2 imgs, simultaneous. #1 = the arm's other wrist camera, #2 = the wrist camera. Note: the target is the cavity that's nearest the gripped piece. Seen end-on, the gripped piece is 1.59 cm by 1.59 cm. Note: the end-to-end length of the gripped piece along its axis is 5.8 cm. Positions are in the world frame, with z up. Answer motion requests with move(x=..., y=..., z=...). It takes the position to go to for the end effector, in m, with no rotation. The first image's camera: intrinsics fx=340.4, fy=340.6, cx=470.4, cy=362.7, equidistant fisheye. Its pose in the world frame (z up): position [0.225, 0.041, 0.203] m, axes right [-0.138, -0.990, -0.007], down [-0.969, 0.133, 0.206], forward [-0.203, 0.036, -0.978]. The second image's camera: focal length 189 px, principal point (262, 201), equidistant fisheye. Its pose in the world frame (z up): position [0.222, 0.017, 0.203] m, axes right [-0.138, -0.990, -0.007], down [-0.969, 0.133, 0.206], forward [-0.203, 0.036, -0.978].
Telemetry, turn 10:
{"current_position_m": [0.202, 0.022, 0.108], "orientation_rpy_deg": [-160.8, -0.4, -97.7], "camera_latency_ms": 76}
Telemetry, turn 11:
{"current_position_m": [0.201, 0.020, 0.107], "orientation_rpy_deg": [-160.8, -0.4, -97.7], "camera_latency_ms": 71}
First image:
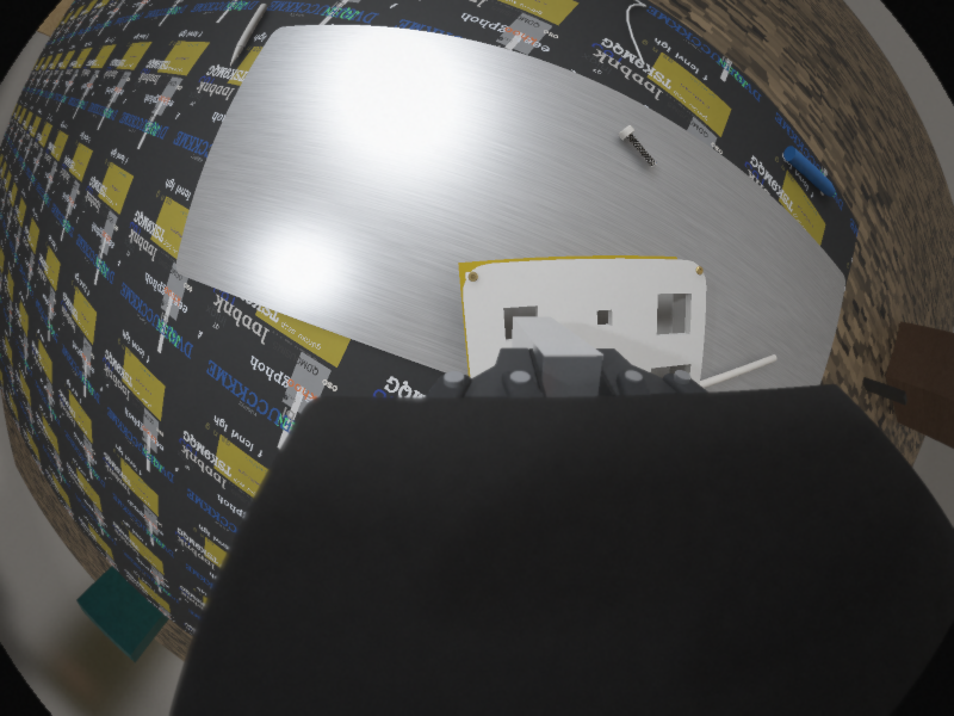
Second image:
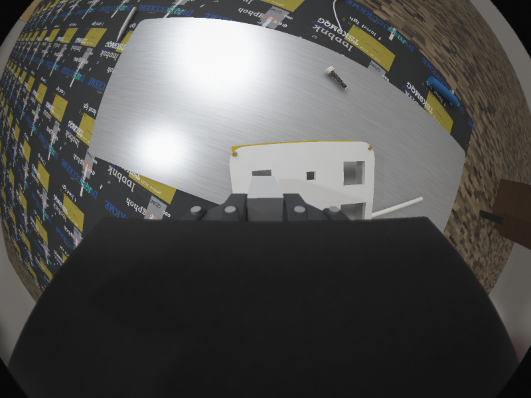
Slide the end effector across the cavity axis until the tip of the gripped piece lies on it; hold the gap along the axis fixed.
move(x=0.202, y=0.021, z=0.107)
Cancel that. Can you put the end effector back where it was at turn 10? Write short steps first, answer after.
Now at [0.201, 0.020, 0.107]
Move by [0.001, 0.002, 0.001]
x: 0.201 + 0.001 = 0.202
y: 0.020 + 0.002 = 0.022
z: 0.107 + 0.001 = 0.108
Answer: move(x=0.202, y=0.022, z=0.108)
